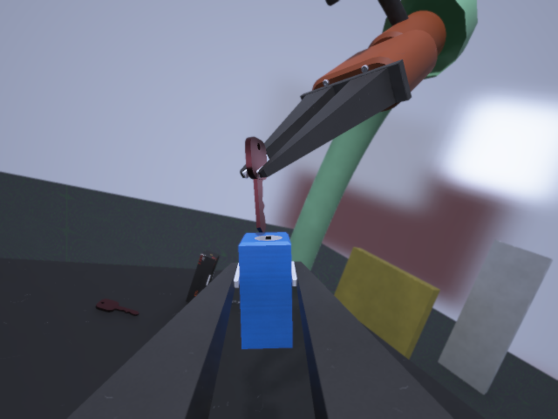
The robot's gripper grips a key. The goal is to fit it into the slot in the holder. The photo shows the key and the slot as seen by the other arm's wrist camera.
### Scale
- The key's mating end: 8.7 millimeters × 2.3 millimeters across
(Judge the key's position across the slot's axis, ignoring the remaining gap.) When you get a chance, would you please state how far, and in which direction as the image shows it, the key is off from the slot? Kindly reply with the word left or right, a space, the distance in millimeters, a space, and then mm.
left 3.5 mm
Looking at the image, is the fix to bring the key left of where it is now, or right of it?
The fix is to bring it right.
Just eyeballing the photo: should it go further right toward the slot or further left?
It should go further right.
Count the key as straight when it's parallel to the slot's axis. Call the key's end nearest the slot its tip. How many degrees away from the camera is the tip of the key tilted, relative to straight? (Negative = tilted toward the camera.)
-5°
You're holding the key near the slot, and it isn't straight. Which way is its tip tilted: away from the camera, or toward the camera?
toward
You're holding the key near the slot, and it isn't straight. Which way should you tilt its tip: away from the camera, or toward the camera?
away
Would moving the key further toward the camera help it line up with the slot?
Yes
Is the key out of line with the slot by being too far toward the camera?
No
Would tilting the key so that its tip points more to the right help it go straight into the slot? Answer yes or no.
no
